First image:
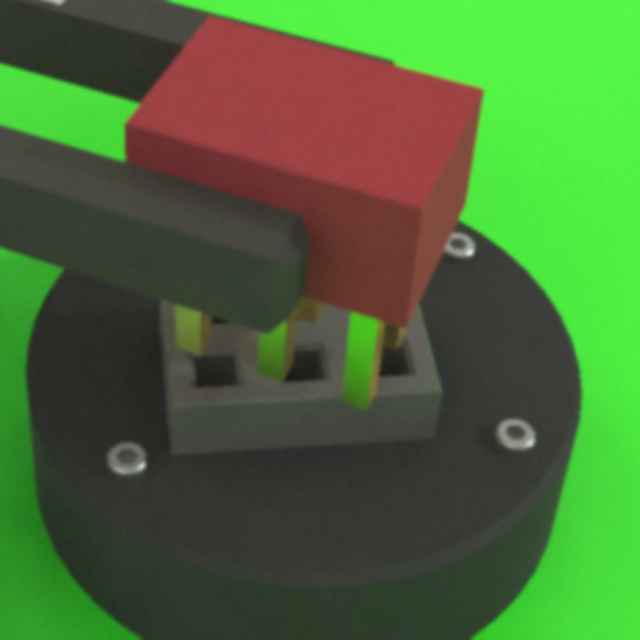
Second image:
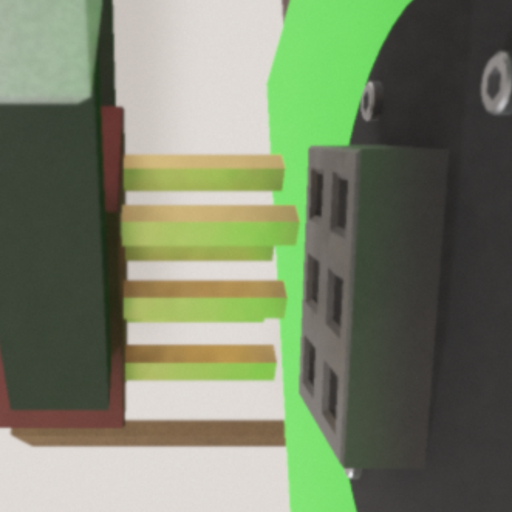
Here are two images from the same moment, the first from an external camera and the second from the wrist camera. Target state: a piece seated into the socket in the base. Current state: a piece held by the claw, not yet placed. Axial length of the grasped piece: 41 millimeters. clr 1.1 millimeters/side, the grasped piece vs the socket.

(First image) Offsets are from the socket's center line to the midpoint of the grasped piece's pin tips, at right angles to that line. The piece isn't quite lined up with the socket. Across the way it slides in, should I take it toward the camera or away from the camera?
away

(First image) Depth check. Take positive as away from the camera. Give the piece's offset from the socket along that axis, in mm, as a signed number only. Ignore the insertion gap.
-6.4

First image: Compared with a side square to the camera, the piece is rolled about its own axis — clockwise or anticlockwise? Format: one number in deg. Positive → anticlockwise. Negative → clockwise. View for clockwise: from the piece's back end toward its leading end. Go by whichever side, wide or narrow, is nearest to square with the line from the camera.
-19

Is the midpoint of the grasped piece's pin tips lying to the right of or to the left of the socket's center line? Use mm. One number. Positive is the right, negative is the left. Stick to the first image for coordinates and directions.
-0.6

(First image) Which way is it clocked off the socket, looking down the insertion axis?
Clockwise

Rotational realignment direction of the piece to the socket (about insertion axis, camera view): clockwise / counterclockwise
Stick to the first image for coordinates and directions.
counterclockwise
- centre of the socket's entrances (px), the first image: [296, 331]
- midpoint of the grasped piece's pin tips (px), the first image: [291, 339]
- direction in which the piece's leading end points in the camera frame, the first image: [-0.03, 0.76, 0.65]
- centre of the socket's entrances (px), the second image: [322, 292]
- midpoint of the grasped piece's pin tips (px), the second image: [277, 270]
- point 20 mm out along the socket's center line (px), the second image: [169, 292]
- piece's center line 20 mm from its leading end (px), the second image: [133, 270]
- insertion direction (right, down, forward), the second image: [1.00, 0.00, 0.00]
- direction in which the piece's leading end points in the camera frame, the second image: [1.00, 0.00, 0.00]
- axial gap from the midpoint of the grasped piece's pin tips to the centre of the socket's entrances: 4.8 mm
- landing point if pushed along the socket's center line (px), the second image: [312, 270]
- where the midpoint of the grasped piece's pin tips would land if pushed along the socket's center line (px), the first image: [289, 364]

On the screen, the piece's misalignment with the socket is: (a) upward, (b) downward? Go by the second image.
(a) upward
